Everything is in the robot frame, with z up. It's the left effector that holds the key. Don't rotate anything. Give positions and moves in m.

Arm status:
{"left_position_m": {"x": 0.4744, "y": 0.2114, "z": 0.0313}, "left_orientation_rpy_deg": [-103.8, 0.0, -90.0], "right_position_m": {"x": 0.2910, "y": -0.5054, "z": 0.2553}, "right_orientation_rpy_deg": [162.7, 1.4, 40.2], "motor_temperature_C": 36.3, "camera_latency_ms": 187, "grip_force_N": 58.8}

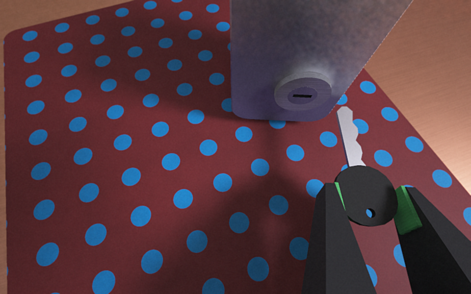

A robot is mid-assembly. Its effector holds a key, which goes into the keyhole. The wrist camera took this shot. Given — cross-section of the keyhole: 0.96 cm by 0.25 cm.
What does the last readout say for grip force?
58.8 N
